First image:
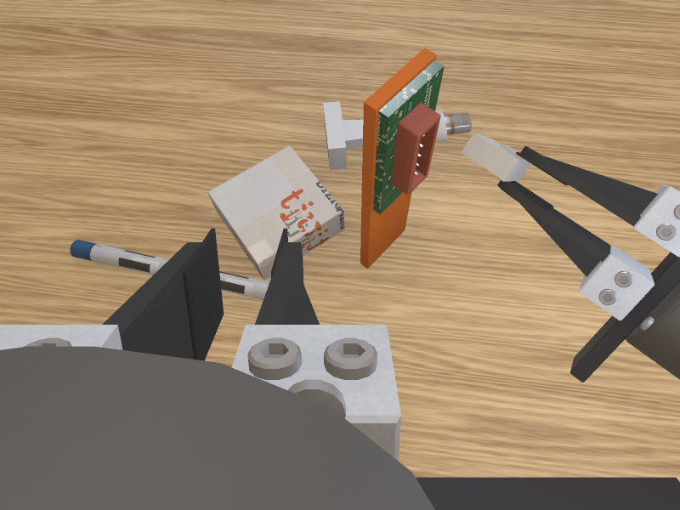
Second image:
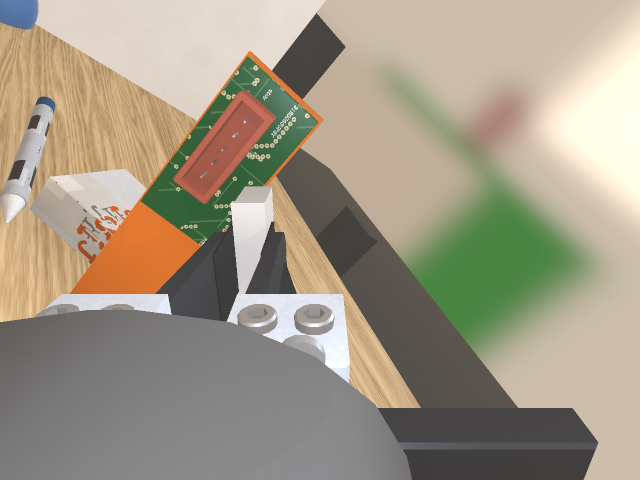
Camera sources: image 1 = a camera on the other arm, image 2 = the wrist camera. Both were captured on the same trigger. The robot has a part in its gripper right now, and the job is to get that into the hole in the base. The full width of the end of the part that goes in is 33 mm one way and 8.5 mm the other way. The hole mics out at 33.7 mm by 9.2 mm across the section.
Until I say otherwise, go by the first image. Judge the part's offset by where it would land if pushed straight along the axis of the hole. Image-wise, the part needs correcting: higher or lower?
Lower

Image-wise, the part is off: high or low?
High

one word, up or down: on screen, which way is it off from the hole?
up

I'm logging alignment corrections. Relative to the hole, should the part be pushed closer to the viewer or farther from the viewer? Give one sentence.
It should be pushed closer to the viewer.
